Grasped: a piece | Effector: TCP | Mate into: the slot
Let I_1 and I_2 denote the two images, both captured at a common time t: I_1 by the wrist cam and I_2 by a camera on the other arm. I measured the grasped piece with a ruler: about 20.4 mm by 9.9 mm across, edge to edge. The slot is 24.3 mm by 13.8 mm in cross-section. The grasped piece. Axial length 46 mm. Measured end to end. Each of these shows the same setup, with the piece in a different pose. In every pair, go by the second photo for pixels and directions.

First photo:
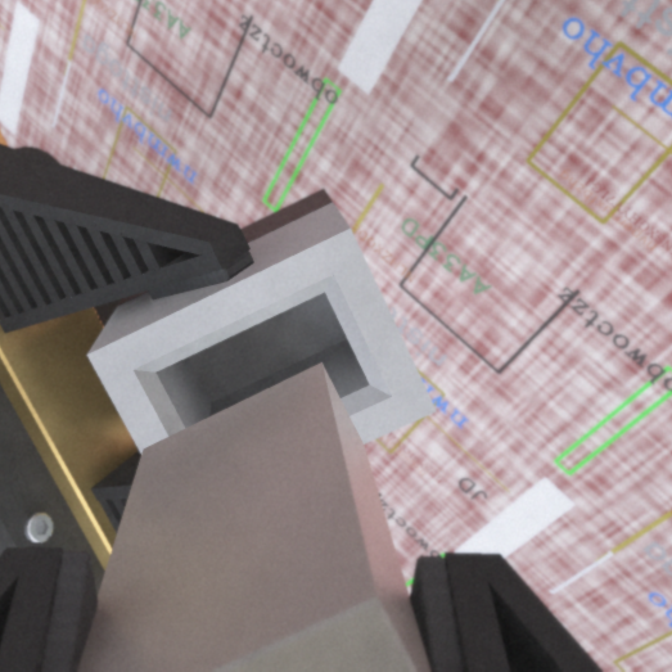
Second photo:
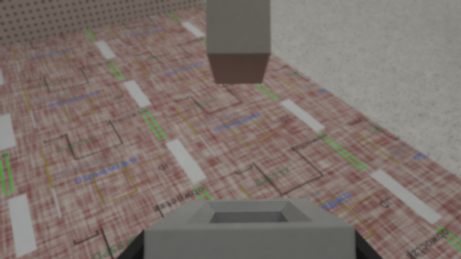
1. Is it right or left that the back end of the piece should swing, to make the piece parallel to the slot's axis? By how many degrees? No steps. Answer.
0°

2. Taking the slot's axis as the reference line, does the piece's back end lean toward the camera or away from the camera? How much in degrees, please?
0°
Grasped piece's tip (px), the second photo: x=238, y=71
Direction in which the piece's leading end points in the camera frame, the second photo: [0.01, 1.00, -0.06]

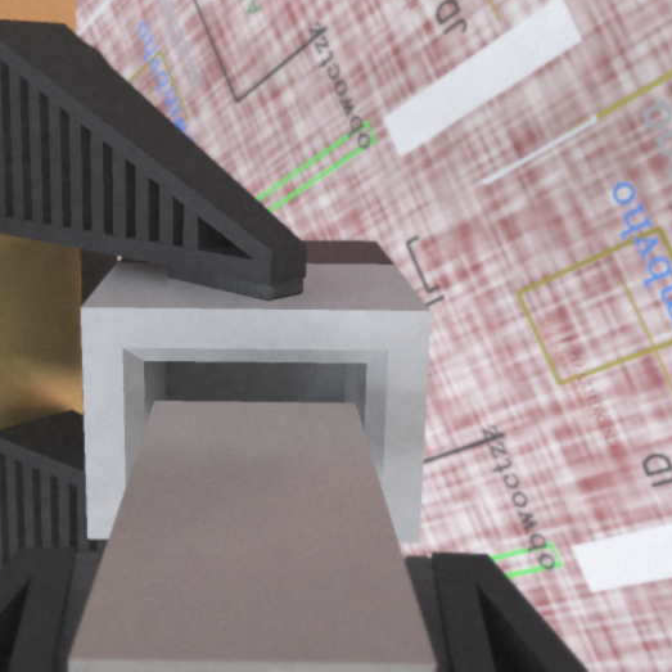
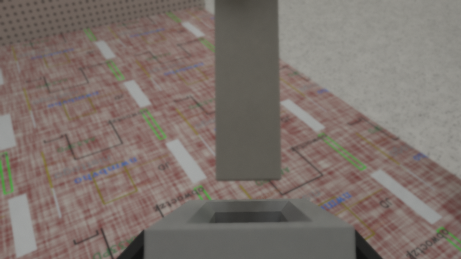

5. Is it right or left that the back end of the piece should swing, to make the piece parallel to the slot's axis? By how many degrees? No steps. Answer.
0°

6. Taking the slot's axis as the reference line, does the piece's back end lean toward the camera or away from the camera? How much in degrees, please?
0°
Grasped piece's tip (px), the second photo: x=248, y=178
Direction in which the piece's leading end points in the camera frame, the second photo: [0.01, 1.00, -0.06]

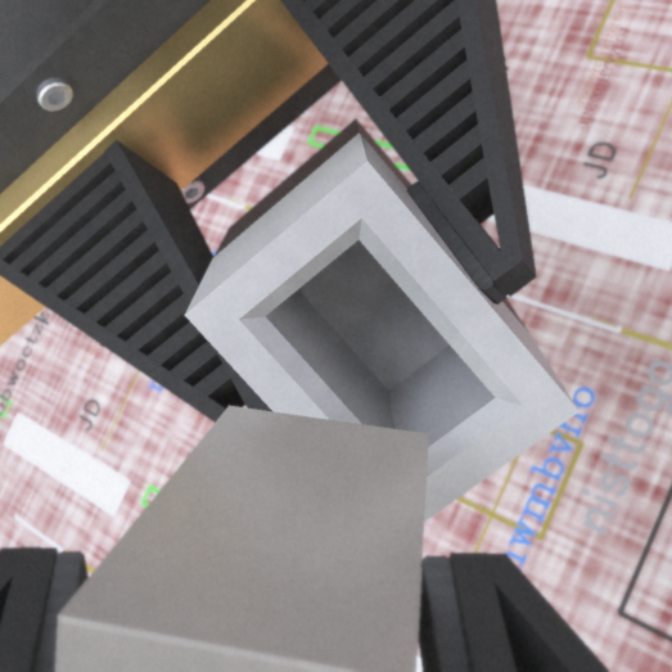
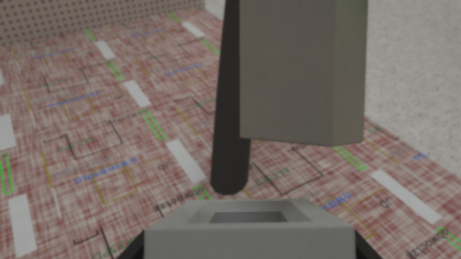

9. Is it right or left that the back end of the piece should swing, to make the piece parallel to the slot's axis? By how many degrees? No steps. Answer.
Left, 1°

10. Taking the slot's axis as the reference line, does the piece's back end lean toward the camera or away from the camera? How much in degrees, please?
Toward, 9°
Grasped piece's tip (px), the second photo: x=298, y=140
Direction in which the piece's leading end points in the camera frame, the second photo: [0.00, 0.99, 0.10]

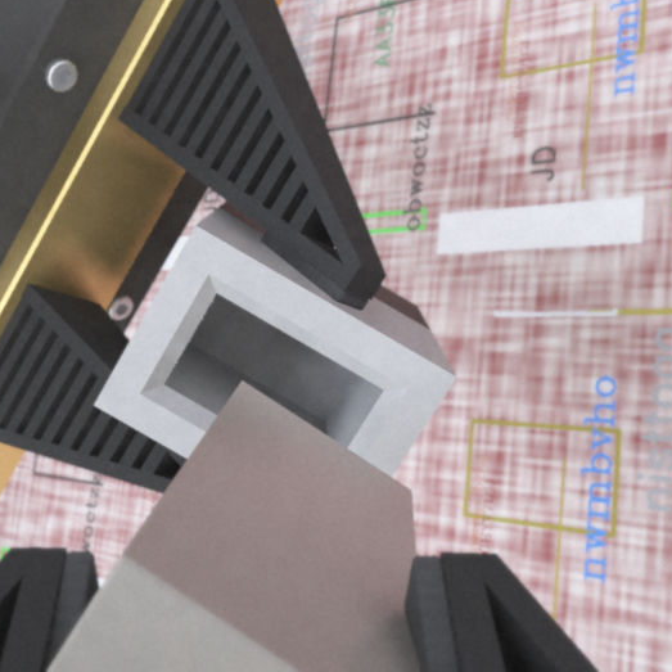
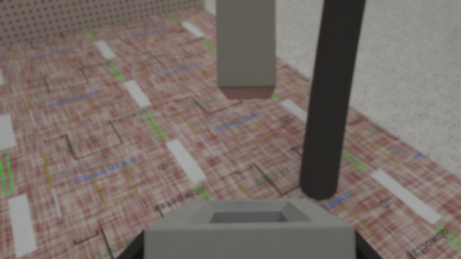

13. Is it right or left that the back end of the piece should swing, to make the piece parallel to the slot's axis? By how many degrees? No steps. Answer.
0°

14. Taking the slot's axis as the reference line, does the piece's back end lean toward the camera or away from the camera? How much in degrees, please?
Toward, 5°
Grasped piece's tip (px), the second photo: x=247, y=94
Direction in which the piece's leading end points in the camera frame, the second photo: [0.01, 1.00, 0.02]

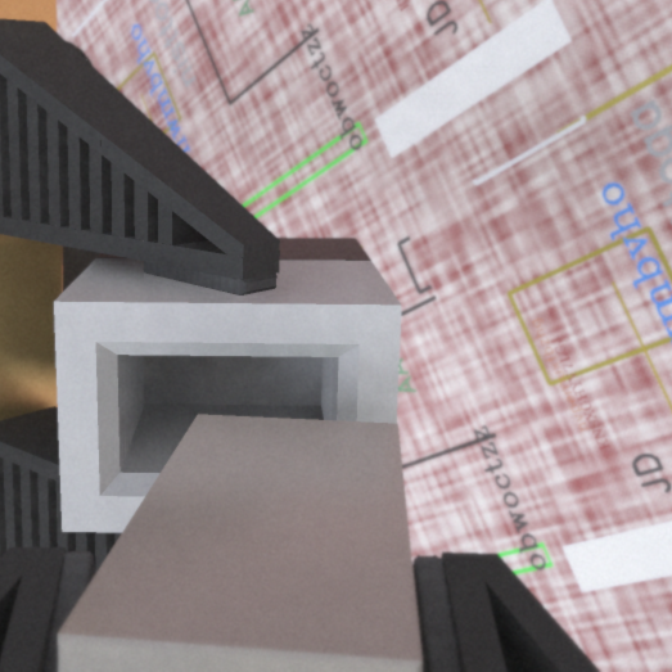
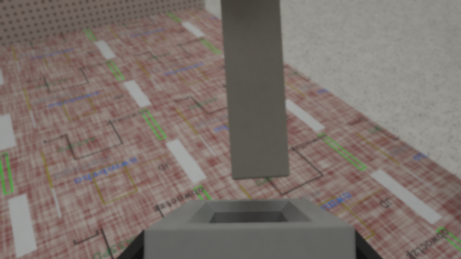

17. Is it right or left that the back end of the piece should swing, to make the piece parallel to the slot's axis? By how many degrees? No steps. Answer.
Right, 3°

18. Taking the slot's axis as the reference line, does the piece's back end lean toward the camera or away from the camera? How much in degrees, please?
Toward, 7°
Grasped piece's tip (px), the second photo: x=258, y=170
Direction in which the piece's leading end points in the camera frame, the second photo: [0.06, 1.00, 0.05]
